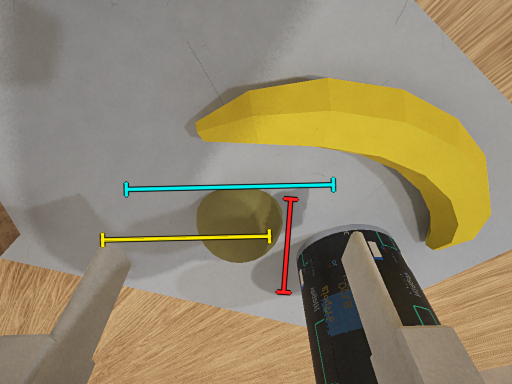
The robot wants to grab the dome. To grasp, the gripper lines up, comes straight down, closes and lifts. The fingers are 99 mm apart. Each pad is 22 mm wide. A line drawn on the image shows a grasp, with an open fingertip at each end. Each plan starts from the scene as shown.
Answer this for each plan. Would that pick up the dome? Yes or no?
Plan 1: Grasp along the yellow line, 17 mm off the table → No
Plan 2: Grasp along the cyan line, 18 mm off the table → No
